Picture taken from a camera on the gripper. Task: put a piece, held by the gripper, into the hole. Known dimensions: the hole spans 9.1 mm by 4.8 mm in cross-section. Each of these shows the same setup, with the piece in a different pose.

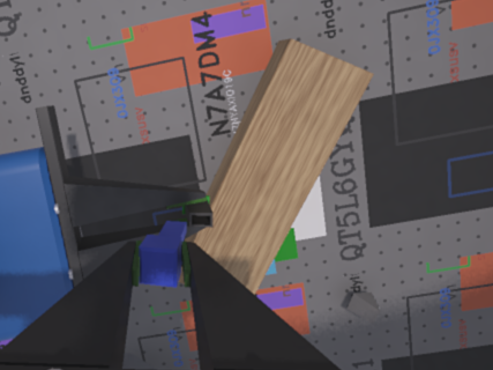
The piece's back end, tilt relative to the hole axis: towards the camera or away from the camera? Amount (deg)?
towards, 6°
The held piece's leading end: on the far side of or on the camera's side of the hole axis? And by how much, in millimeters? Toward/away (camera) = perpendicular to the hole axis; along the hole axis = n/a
camera's side, 3.3 mm

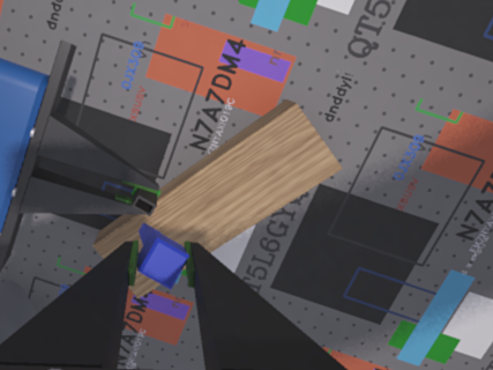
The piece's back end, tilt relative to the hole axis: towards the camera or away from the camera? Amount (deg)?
towards, 10°
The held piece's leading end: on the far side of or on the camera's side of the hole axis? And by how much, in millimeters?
far side, 2.2 mm

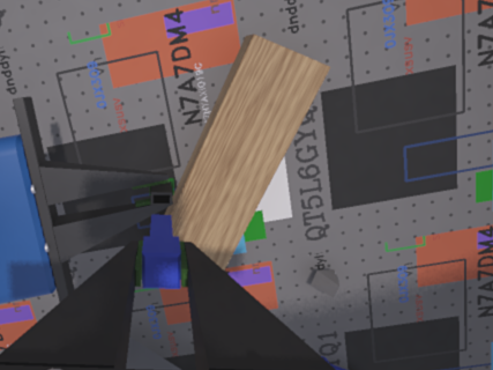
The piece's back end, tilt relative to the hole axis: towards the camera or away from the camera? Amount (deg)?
0°
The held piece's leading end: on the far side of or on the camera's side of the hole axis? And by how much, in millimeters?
0.0 mm

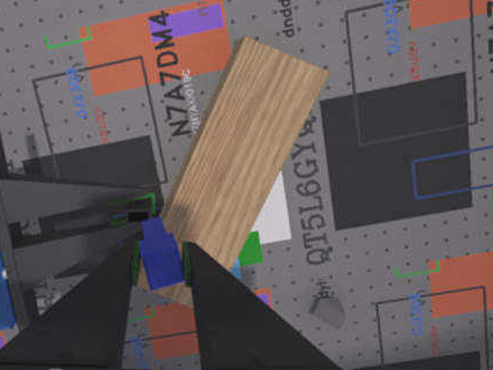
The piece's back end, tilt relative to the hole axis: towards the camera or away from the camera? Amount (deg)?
towards, 1°
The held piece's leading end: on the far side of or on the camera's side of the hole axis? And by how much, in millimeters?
far side, 0.7 mm

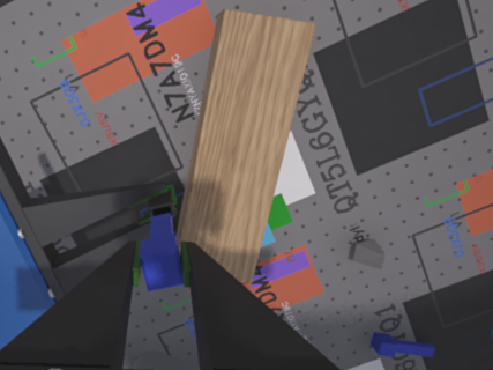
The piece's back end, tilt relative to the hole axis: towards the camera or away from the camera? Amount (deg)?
0°
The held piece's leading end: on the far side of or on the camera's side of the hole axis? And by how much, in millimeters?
0.0 mm

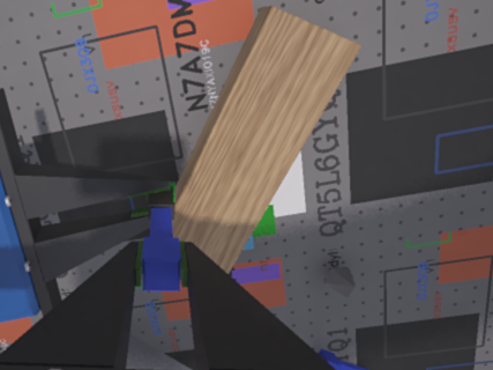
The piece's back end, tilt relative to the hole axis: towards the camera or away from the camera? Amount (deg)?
0°
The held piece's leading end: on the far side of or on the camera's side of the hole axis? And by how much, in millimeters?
0.0 mm

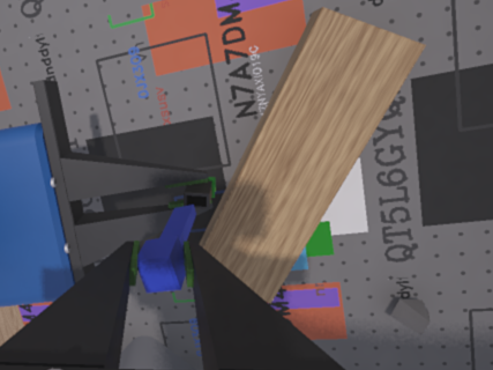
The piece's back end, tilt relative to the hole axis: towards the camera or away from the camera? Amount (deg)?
away, 9°
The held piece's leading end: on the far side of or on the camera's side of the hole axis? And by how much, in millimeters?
far side, 4.9 mm

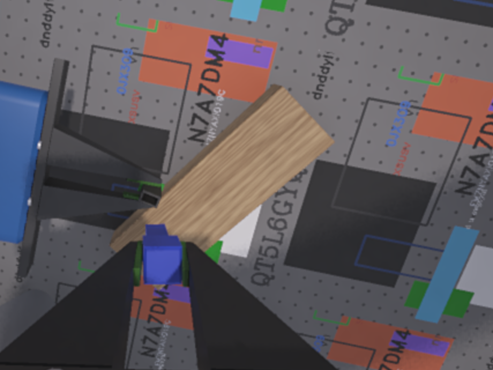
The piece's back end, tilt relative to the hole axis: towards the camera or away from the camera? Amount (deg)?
towards, 8°
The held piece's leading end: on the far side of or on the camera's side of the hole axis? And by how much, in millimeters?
far side, 0.2 mm
